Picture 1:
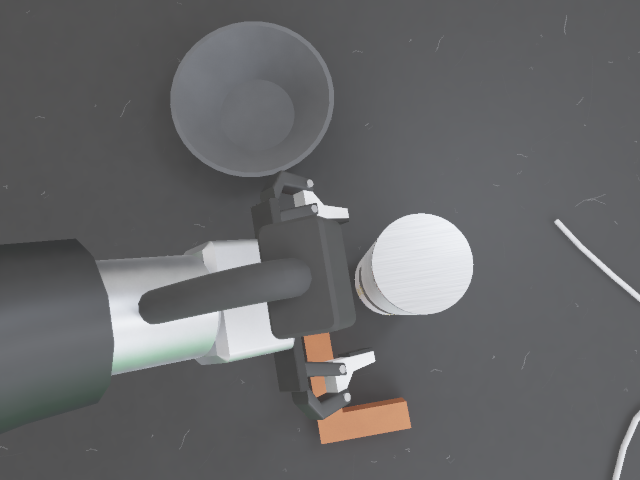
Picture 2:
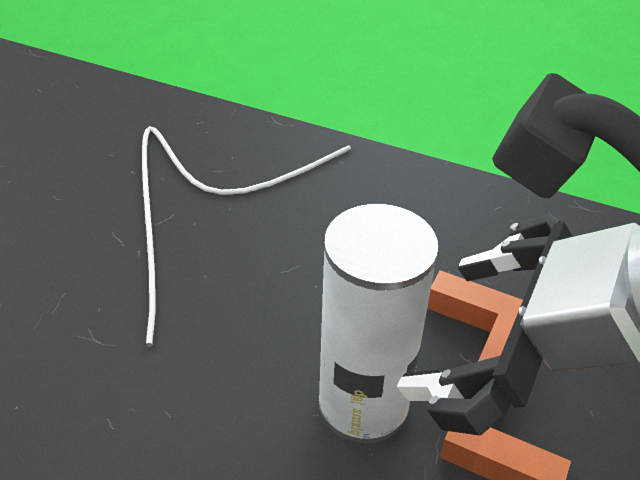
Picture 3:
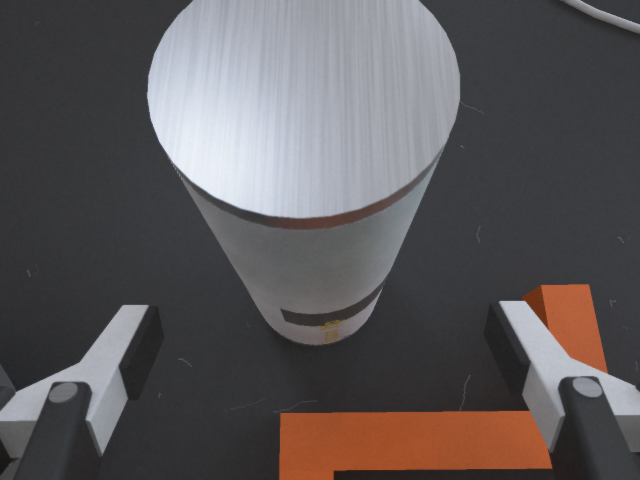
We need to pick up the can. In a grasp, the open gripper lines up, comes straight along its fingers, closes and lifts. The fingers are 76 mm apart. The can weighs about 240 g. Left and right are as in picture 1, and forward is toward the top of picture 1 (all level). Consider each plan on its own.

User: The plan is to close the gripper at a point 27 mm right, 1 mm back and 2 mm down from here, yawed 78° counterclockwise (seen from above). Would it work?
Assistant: Yes

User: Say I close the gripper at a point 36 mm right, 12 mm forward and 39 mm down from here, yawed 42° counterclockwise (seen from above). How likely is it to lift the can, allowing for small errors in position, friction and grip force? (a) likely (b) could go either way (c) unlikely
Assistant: a
